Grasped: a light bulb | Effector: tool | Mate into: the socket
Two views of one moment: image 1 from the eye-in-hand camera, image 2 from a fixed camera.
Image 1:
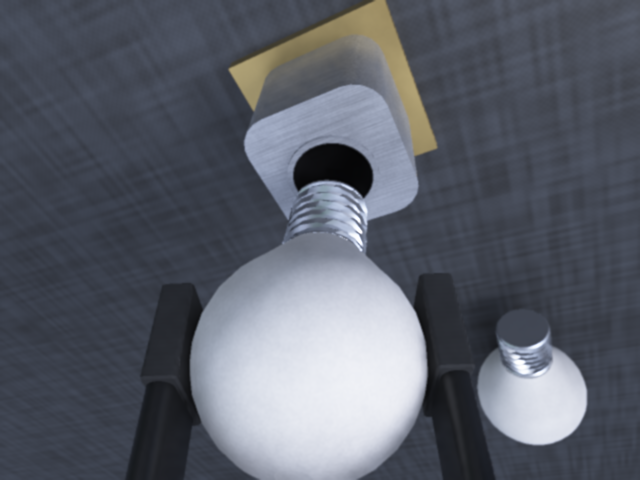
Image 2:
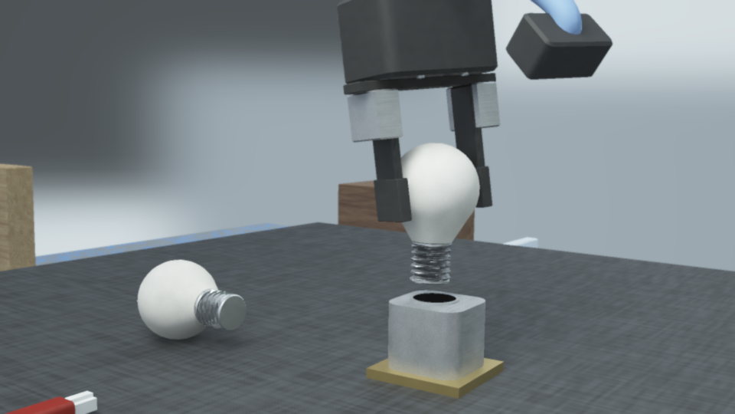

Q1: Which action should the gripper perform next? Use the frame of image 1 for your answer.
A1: Swing the light bulb's back end 2° to the right, pivoting on its leading end. Shift the light bulb 6.4 mm toward the viewer. Then push it straight in.
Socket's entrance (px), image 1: (333, 178)
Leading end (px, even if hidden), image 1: (329, 209)
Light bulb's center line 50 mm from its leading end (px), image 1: (313, 330)
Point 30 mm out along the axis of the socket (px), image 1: (328, 236)
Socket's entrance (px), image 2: (434, 297)
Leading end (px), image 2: (429, 281)
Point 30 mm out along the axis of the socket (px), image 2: (435, 250)
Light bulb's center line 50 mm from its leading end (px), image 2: (433, 203)
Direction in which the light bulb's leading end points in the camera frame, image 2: [-0.04, 1.00, 0.09]
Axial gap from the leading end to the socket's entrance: 9.5 mm
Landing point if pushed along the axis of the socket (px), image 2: (429, 295)
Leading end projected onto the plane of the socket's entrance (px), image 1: (330, 192)
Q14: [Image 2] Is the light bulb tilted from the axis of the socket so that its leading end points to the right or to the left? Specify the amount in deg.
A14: Left, 1°
